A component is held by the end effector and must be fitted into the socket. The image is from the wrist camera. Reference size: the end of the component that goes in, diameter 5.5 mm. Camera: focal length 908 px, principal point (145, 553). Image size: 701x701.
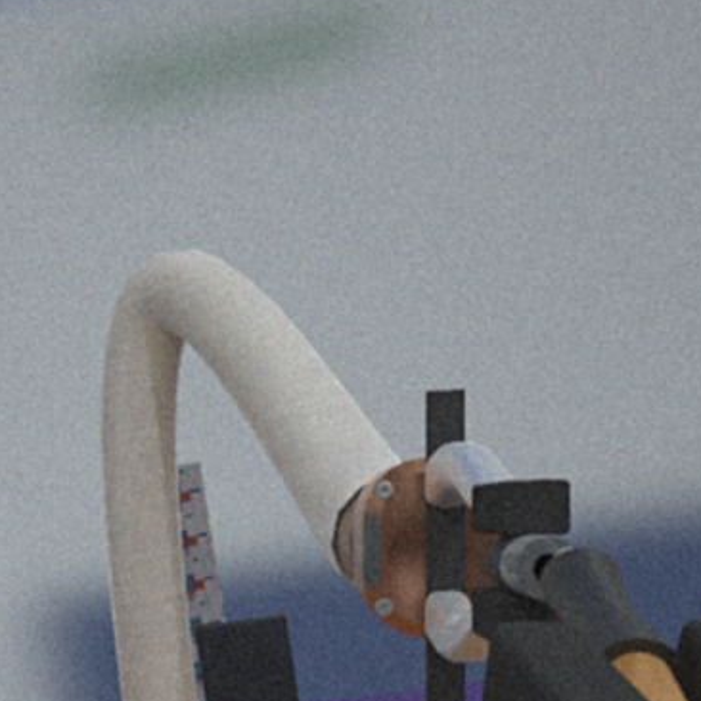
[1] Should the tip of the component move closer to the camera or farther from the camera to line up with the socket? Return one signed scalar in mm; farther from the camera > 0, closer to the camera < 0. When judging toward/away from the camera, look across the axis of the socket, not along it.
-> 0
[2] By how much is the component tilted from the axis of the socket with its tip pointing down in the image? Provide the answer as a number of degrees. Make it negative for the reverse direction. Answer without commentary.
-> -18
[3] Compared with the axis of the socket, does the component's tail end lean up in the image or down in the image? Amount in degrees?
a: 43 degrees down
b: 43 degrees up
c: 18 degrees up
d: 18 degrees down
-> d
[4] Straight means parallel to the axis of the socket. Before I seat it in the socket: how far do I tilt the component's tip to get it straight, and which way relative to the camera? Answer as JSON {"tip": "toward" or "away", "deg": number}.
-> {"tip": "toward", "deg": 4}
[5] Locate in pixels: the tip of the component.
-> (568, 561)
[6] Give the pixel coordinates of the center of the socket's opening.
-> (548, 568)
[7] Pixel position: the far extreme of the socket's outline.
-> (564, 571)
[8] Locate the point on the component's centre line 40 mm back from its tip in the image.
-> (628, 668)
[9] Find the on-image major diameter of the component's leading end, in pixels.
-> 35 px
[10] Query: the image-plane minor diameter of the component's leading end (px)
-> 30 px
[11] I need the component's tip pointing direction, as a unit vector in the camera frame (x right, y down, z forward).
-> [0.23, -0.34, 0.91]
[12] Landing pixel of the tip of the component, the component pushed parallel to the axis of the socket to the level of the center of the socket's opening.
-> (548, 558)
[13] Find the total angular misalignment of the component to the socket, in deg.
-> 19 degrees
